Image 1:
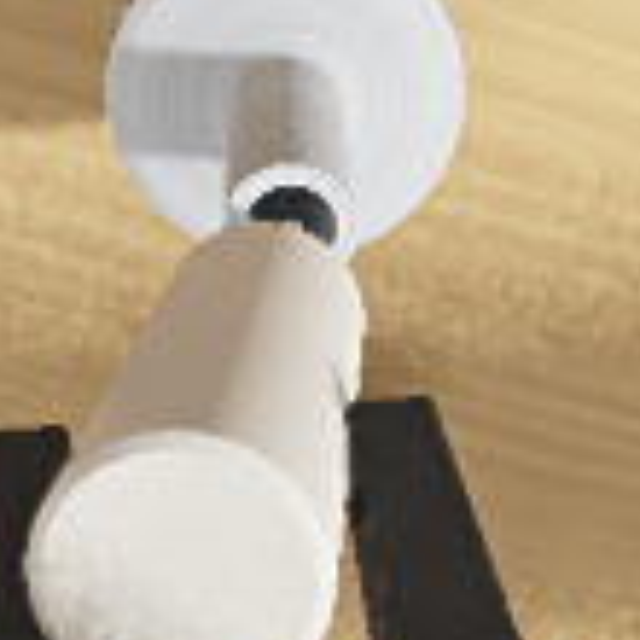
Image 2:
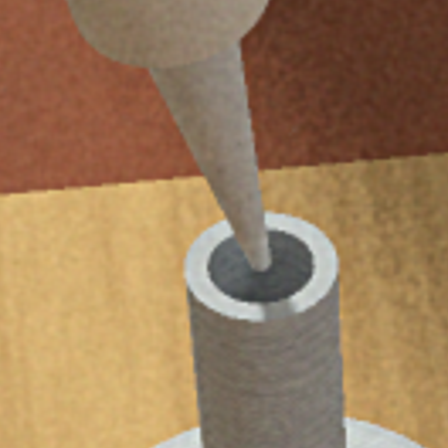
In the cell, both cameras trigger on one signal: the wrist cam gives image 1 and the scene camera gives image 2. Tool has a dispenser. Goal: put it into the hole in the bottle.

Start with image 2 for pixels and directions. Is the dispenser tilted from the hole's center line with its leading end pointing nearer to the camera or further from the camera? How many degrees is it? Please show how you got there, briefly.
Leading end at (260, 262)
30 mm back along its center line: (204, 89)
If it were straight, that would be at (245, 56)
The difference has a component of 26.9 px nearer to the camera
At about 6.46 px/mm, that's 26.9 / 6.46 = 4.2 mm
Its rear end leans asin(4.2 / 30) = 8° that way, so its leading end points further from the camera
So: Further, 8 degrees
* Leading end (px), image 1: (290, 230)
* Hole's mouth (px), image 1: (290, 229)
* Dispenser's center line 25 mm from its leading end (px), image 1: (276, 274)
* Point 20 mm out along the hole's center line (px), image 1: (292, 295)
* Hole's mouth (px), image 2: (261, 265)
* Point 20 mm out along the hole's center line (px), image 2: (251, 131)
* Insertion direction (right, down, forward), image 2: [-0.04, 0.64, 0.77]
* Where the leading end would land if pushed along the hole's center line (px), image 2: (260, 265)
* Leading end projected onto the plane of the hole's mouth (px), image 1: (290, 229)
